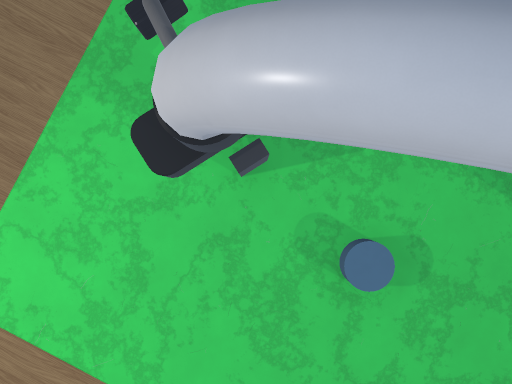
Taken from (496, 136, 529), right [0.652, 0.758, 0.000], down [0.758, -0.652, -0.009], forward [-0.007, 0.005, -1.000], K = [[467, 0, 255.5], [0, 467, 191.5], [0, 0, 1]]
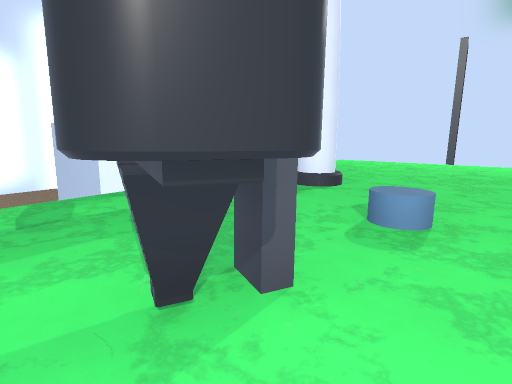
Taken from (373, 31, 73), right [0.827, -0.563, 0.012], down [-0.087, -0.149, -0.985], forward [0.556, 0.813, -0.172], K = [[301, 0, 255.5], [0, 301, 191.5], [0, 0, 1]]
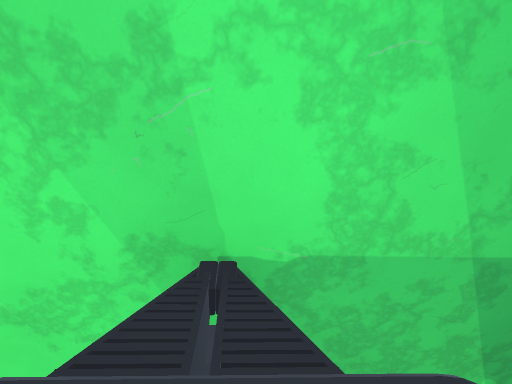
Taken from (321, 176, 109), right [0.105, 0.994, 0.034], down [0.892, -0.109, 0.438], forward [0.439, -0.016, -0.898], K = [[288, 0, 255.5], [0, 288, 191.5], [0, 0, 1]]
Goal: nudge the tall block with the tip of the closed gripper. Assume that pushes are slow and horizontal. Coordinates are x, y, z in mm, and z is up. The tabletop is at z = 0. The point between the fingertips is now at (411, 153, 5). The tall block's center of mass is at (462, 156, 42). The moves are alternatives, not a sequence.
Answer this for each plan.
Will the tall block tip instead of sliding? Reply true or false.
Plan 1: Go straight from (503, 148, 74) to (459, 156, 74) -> true
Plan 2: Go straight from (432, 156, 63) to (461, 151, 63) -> true
